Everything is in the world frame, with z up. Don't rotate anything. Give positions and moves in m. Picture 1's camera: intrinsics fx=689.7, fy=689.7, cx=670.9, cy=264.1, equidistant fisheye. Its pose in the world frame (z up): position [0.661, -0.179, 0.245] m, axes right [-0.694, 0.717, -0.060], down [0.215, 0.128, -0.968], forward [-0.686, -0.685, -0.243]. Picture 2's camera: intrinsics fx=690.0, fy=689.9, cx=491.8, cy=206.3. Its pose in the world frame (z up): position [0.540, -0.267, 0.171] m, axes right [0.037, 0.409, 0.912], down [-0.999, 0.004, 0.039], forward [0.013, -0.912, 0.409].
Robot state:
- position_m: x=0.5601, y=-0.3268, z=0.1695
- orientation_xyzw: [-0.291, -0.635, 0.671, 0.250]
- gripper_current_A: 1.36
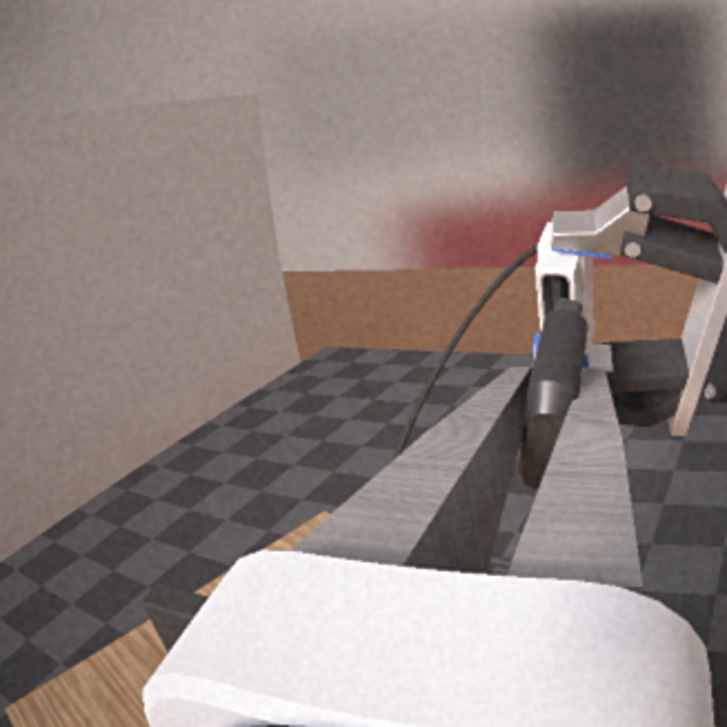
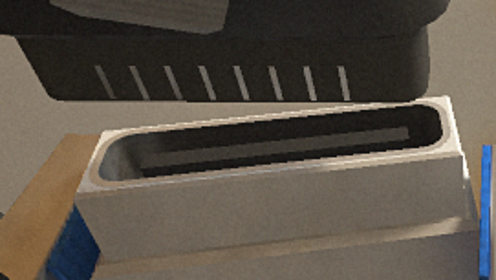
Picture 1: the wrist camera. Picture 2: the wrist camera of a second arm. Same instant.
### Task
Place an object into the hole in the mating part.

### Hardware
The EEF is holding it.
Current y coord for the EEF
-0.3268 m
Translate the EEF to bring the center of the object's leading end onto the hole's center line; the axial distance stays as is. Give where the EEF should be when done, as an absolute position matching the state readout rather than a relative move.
x=0.5623, y=-0.3289, z=0.1706
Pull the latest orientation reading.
[-0.291, -0.635, 0.671, 0.250]
